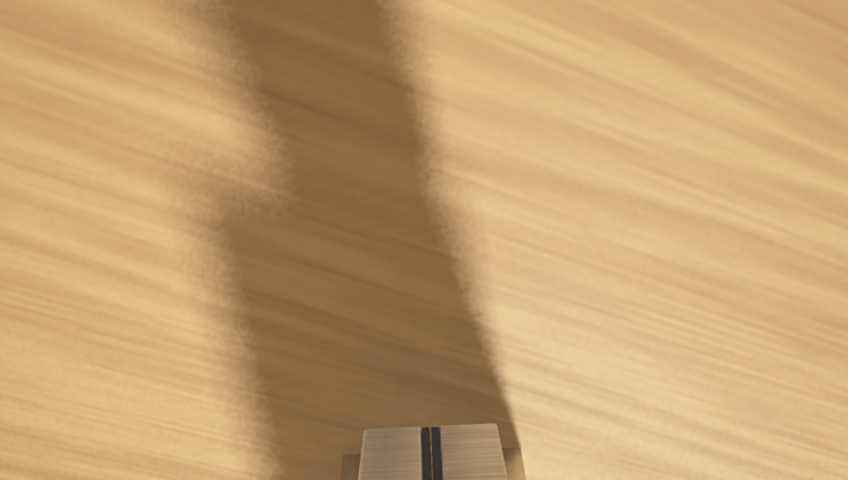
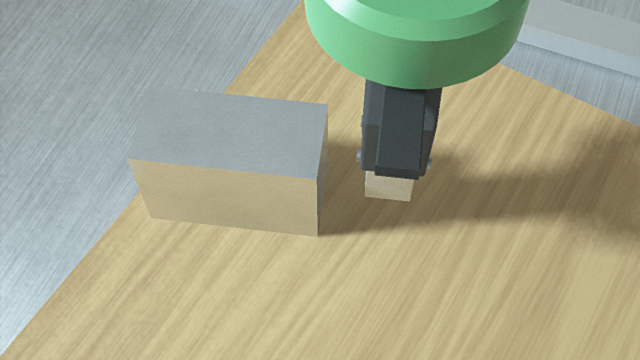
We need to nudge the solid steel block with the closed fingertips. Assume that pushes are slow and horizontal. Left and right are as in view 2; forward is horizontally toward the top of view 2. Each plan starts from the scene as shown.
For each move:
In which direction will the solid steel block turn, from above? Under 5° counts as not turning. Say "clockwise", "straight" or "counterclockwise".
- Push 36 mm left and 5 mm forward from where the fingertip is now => straight
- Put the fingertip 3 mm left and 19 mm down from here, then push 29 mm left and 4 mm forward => straight
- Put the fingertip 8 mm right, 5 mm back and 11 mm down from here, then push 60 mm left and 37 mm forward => counterclockwise
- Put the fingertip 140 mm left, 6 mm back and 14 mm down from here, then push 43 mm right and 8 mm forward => straight
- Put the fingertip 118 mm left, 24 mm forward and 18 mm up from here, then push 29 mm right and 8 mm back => straight
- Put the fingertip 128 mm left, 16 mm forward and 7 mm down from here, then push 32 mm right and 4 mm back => straight
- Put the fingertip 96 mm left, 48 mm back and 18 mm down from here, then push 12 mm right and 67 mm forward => clockwise
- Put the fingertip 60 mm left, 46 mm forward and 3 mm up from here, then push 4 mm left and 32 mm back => straight
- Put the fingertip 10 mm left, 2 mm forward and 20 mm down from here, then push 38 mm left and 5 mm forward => straight
